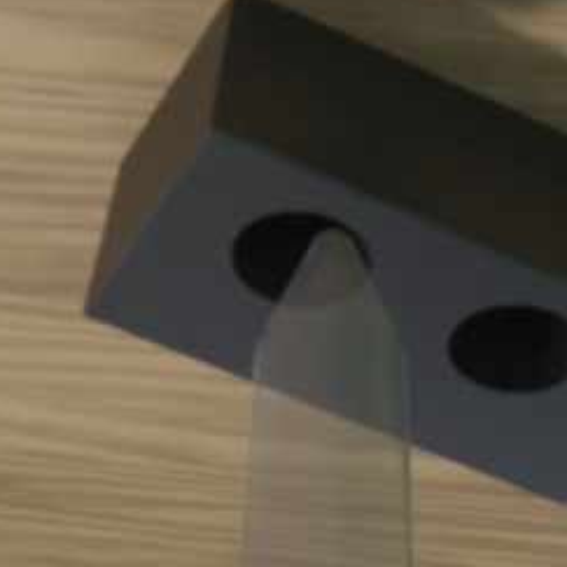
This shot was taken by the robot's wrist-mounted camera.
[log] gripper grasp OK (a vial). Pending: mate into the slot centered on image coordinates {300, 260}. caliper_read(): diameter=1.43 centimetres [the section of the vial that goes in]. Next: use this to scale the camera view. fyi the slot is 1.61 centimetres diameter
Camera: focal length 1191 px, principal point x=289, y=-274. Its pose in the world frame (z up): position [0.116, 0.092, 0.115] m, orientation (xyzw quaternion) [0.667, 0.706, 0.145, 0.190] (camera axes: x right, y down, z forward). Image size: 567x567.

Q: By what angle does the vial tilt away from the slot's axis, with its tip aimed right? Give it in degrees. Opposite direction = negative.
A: -1
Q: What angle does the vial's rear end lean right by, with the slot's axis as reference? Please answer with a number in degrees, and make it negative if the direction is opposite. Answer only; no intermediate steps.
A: 1
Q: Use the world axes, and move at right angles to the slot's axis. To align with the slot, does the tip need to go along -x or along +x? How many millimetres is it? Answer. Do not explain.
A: +x, 10.8 mm
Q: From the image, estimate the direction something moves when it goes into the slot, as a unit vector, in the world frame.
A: [0.00, 0.00, -1.00]
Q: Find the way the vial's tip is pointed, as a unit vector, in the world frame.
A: [-0.02, -0.03, -1.00]
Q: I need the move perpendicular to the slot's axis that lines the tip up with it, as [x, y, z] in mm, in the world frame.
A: [10.8, -3.3, 0.0]
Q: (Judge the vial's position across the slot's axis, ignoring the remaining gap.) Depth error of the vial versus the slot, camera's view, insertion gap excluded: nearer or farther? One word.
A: nearer
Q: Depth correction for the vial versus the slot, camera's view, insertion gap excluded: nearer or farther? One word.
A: farther
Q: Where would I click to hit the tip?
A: x=333, y=241
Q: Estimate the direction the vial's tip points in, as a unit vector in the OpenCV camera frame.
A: [0.05, -0.48, 0.88]
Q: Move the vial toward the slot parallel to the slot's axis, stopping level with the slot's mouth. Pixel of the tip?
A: x=335, y=195
